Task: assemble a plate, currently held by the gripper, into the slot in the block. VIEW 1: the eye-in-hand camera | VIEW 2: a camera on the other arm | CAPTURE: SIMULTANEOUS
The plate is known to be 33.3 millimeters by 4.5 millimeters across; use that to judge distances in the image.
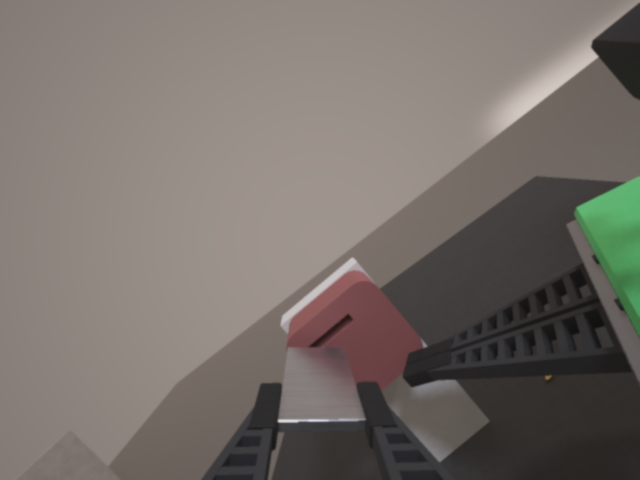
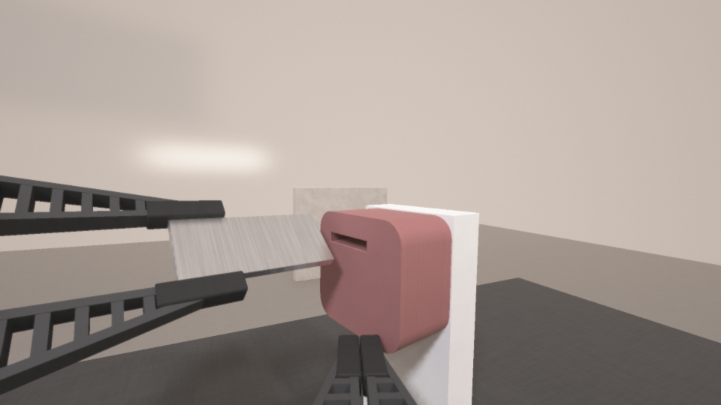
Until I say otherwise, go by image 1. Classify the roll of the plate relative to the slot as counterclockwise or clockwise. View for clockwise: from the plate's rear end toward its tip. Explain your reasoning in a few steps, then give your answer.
Across its tip, its midline runs from (287, 351) to (343, 350)
Matched to the slot, that would run from (294, 369) to (337, 333)
So it's rolled about 41° clockwise
Answer: clockwise
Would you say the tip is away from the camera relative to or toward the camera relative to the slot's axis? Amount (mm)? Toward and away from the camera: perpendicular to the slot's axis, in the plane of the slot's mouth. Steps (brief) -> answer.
Image 1: tip at (316, 351), slot at (330, 334)
Image 2: tip at (320, 237), slot at (347, 241)
Let g be the gap along the axis, d the offset away from image 1's camera, and s the offset to the right in image 1
s ≈ -9.9 mm
In image 1 it looks 7.4 mm out along the axis: 0.36 g + 0.93 d + 0.06 s = 7.4
In image 2 it looks 14.4 mm out along the axis: 0.82 g + 0.41 d - 0.4 s = 14.4
Solving: g = 10.5 mm, d = 4.5 mm
Answer: away, 4.5 mm
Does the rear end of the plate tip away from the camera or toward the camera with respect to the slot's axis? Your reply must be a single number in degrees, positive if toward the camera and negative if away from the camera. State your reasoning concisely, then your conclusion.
If it were straight, the plate would be seen about 24° from end-on
It's seen about 22° from end-on
Its rear end leans 24 - 22 = 2° toward the camera, so its tip points away from the camera
Answer: +2
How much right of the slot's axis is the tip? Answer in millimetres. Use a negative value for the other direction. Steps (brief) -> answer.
Tip at (316, 351), slot at (330, 334)
Gap along the axis ≈ 10.4 mm
Pushed straight in, it lands at (315, 344)
Its miss has a component of 15.9 px left
Scale that way ≈ 1.6 px/mm
Offset = 15.9 / 1.6 = 9.9 mm
Answer: -9.9
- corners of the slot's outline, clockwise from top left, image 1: (306, 348), (348, 313), (353, 320), (311, 355)
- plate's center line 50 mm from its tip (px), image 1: (319, 395)
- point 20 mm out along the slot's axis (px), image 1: (332, 347)
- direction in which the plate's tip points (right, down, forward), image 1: [-0.05, -0.06, 1.00]
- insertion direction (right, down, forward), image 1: [-0.05, -0.09, 0.99]
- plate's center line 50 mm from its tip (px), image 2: (227, 247)
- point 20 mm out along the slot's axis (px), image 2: (315, 245)
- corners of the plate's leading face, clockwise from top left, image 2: (311, 213), (334, 258), (331, 264), (308, 219)
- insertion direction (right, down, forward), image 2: [0.79, -0.04, 0.61]
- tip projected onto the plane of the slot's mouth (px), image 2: (336, 235)
